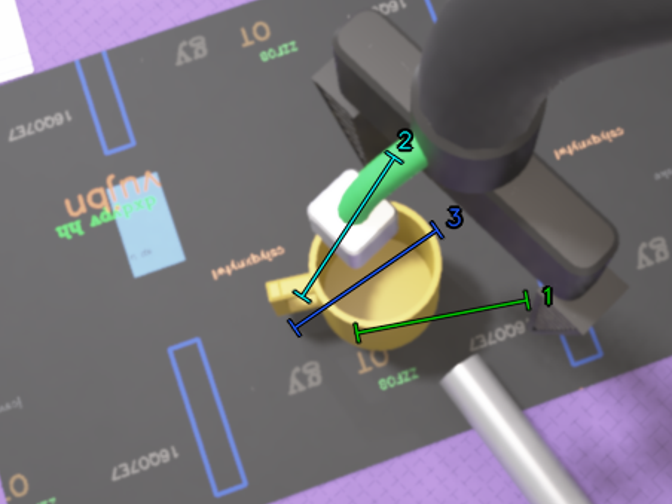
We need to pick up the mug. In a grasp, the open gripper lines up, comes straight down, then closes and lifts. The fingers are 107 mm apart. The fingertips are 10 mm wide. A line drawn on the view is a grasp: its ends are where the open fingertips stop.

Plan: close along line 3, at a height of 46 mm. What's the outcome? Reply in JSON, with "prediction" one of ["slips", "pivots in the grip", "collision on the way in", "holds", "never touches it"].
{"prediction": "holds"}
